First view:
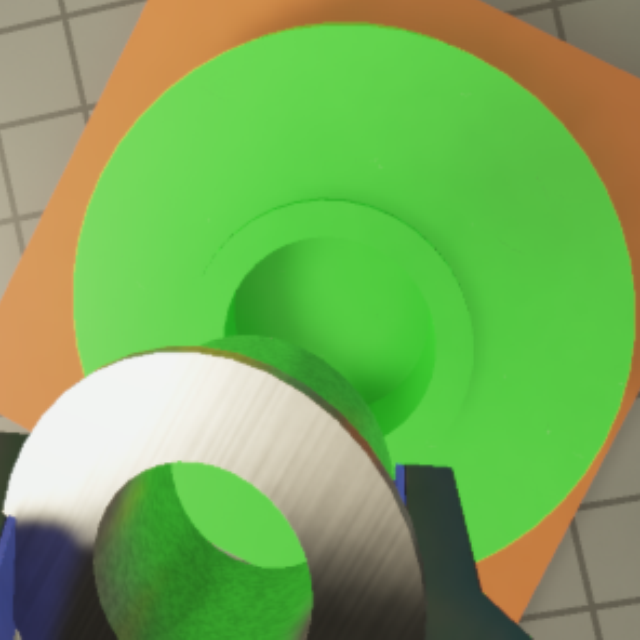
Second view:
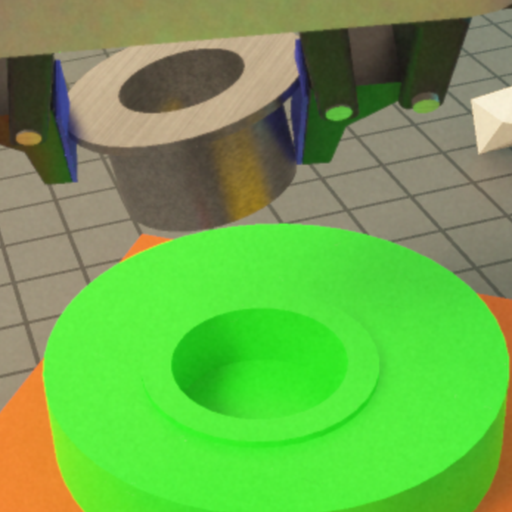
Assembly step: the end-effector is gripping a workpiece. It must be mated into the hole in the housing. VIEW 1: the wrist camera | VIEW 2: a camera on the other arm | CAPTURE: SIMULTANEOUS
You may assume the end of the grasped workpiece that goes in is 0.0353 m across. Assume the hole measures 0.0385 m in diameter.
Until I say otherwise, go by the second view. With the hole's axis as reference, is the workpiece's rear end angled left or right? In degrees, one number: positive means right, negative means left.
-11
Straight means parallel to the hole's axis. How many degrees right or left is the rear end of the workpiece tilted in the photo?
11° left.
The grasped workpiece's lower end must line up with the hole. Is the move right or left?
right
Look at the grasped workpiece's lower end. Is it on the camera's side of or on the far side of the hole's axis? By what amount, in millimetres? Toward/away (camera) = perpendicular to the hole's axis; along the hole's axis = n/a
0 mm
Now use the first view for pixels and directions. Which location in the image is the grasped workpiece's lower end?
(259, 471)
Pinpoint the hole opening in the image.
(328, 343)
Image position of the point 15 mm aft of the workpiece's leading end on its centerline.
(222, 536)
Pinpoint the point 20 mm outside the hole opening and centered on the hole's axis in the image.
(326, 391)
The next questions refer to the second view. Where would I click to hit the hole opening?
(258, 360)
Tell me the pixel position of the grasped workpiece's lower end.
(209, 180)
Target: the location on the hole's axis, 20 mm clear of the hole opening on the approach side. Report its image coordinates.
(255, 286)
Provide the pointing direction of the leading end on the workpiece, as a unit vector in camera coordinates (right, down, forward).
[0.29, 0.81, 0.52]
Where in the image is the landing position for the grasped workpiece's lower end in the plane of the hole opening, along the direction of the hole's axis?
(221, 361)
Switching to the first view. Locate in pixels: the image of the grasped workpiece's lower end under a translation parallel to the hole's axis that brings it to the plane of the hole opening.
(284, 337)
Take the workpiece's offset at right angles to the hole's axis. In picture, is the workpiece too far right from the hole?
No
